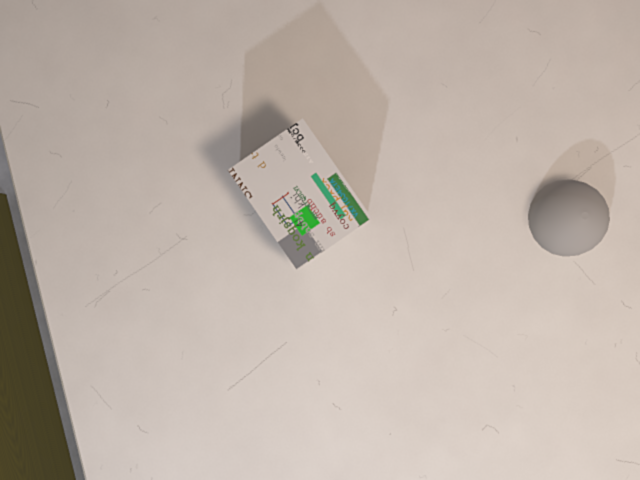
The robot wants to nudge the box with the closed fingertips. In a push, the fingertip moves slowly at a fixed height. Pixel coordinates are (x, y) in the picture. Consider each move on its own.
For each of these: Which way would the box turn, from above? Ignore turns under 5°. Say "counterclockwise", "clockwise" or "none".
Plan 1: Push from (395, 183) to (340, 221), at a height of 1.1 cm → clockwise
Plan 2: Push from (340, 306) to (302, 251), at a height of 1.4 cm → clockwise
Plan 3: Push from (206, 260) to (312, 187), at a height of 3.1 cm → none
